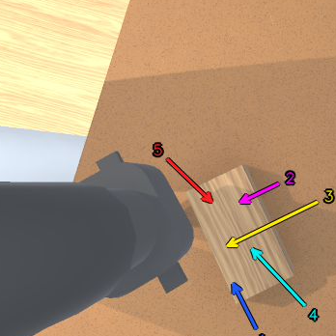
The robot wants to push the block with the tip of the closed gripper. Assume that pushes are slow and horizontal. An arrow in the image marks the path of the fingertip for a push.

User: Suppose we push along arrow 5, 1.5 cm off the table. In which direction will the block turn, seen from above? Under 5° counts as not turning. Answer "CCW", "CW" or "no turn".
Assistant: no turn
